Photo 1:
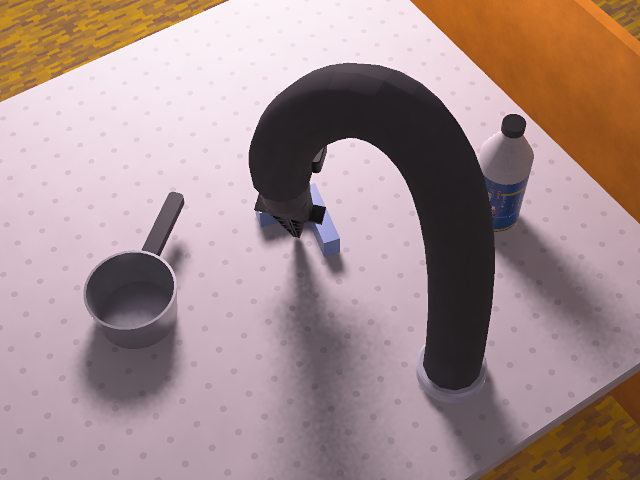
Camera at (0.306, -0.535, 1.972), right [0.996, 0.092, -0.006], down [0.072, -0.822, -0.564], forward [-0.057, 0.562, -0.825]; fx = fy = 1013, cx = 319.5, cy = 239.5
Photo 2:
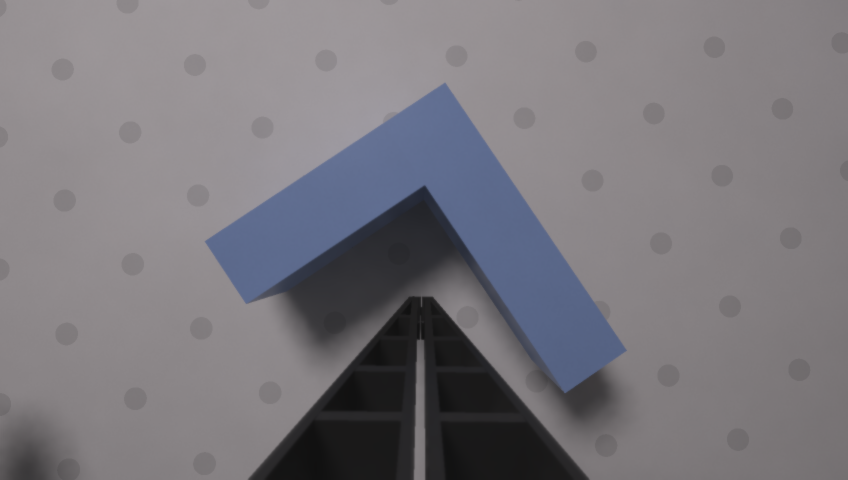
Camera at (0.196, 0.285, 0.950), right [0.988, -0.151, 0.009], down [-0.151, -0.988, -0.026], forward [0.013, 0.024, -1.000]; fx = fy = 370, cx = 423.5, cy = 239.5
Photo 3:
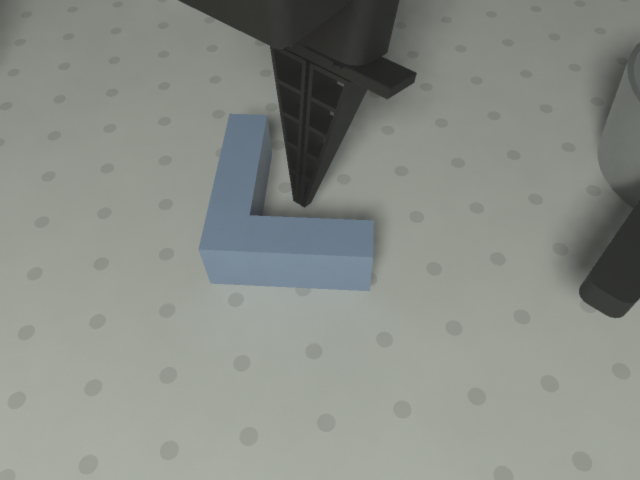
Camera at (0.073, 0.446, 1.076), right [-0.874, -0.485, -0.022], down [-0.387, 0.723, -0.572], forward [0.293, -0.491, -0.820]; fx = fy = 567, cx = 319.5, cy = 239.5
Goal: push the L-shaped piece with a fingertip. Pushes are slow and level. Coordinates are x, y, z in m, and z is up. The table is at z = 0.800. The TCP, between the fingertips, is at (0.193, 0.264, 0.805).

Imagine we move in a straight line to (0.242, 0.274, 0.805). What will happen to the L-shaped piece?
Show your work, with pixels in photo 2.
The push goes from (421, 304) to (541, 260).
In photo 2, it goes mostly right.
The center of mass is at (428, 229).
The push's line passes below the center of mass.
Pushing right, below the center of mass, turns it counterclockwise.
Answer: It slides, and turns counterclockwise by about 25° (seen from above).
